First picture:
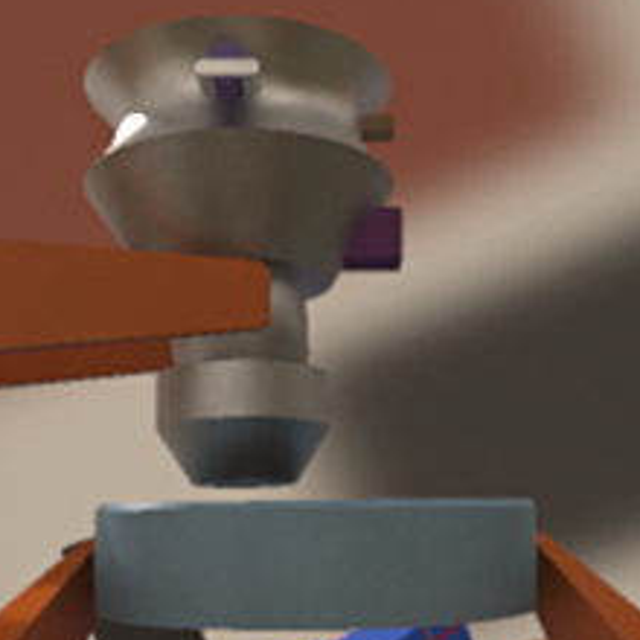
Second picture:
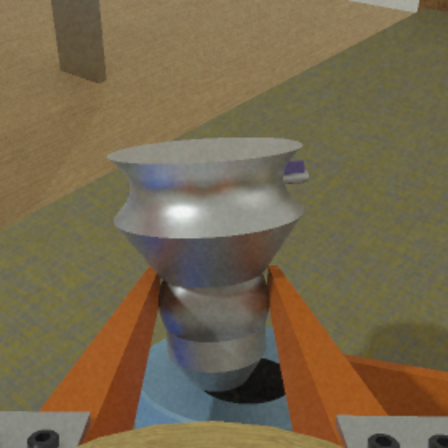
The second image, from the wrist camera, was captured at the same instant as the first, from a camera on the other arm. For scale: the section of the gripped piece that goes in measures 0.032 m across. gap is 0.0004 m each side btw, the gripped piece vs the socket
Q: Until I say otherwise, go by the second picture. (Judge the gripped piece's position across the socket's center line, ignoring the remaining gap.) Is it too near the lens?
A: Yes
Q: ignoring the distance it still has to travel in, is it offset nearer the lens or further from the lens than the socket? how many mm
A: nearer the lens, 5.6 mm
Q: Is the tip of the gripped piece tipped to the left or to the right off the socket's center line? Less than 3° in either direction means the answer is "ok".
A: Right
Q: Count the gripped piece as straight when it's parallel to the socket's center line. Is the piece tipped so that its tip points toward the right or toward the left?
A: Its tip points toward the right.
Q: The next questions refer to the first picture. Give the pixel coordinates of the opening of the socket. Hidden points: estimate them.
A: [271, 502]
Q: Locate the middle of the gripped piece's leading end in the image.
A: [244, 483]
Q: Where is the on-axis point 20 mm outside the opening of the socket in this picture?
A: [270, 387]
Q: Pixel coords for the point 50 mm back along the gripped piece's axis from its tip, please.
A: [241, 218]
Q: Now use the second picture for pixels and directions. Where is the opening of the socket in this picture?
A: [245, 377]
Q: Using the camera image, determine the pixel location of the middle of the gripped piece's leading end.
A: [218, 376]
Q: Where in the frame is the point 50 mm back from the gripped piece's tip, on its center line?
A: [209, 228]
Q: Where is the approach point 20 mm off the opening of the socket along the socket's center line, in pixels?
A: [246, 322]
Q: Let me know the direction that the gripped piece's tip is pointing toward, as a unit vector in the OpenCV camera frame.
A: [0.06, 0.97, 0.22]
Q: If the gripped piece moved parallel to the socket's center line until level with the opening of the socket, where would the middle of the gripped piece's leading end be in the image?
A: [218, 385]
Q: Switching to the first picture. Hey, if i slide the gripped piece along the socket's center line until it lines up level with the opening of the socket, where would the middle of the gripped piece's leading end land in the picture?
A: [244, 502]
